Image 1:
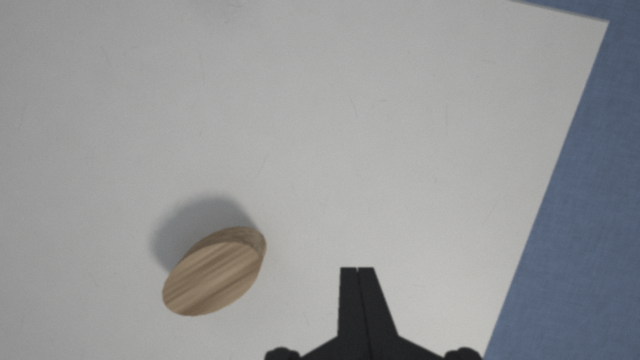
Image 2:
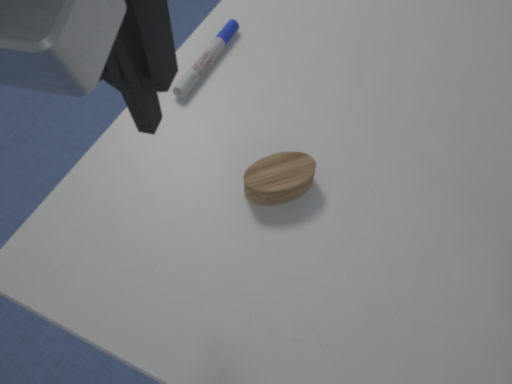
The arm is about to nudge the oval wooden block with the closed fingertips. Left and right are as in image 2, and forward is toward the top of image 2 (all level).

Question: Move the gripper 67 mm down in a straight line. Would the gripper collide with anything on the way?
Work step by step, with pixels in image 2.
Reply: Path of the gripper's tip: (150, 124) to (169, 180)
Height above the table: 128 mm to 60 mm
Nothing is in the way.
Answer: No.
